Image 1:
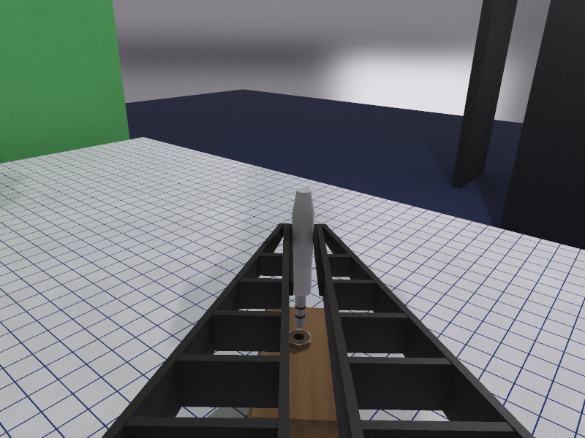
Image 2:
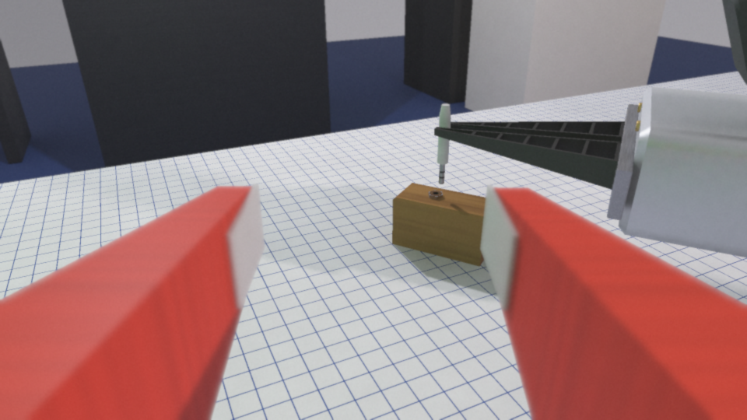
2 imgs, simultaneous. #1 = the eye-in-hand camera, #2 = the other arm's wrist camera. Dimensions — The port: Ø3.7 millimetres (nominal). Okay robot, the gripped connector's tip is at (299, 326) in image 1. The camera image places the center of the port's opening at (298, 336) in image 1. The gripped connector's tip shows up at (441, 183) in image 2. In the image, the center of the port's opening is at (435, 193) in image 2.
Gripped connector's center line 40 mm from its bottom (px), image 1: (303, 218)
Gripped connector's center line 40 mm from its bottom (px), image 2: (444, 120)
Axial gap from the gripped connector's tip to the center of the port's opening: 7.1 mm
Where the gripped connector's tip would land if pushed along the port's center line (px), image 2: (440, 194)
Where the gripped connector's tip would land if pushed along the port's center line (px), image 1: (299, 342)
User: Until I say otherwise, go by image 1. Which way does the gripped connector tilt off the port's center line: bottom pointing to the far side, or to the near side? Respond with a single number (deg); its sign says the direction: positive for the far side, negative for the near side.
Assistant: 0
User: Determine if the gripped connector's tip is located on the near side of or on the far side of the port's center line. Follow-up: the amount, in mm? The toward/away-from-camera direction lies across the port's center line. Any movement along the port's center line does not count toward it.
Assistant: Near side, 3.3 mm
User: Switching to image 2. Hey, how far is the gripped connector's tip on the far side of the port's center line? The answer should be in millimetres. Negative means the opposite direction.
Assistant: -0.9
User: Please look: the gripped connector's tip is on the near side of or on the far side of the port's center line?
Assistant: Near side
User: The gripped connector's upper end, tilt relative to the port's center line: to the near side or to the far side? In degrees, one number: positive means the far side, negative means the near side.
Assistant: 0
